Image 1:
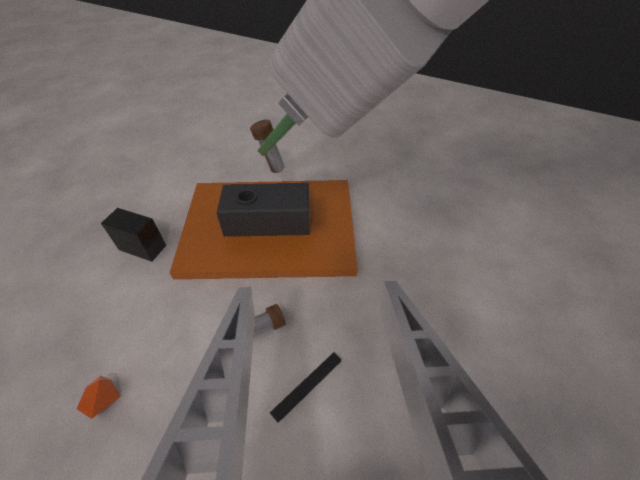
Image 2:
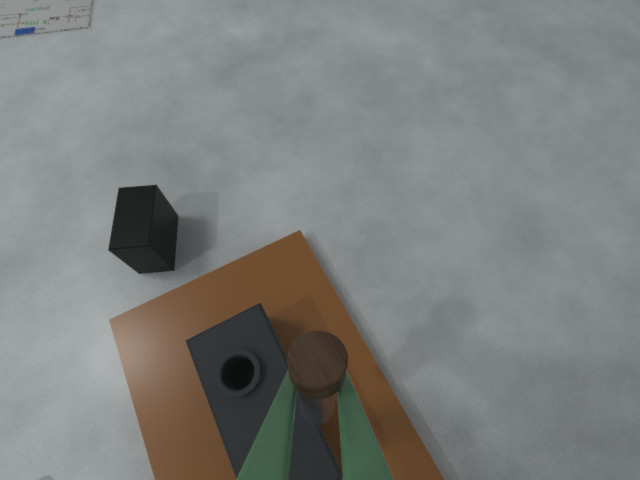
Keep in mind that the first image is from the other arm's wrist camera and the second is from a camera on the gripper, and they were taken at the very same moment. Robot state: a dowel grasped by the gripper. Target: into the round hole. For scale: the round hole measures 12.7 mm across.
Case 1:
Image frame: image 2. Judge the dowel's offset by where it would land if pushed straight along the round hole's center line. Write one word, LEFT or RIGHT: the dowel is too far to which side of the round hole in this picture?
RIGHT
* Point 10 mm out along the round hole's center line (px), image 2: (232, 369)
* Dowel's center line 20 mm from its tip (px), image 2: (317, 384)

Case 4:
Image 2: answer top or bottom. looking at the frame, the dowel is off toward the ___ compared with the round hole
bottom

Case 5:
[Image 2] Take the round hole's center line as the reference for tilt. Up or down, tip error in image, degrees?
Down 18°

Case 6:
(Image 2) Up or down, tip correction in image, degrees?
Up 18°
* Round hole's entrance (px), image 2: (237, 372)
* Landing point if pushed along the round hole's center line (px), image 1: (279, 177)
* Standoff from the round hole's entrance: 8 mm
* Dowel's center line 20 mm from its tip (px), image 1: (269, 147)
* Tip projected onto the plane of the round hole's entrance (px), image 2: (316, 407)

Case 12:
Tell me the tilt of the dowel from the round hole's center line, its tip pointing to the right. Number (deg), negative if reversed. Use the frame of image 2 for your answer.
0
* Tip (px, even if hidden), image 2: (316, 406)
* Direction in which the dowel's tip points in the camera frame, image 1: [0.29, 0.72, 0.63]
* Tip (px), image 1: (278, 169)
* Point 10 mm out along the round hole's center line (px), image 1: (244, 185)
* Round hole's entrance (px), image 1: (246, 195)

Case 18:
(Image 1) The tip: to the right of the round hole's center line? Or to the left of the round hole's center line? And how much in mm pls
29 mm right

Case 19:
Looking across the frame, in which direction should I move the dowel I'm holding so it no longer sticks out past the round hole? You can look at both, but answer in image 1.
To the left.

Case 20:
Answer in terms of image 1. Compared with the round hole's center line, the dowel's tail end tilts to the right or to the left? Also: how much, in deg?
14° left

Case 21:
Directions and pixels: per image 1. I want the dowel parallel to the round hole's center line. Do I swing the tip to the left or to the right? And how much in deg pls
14° left
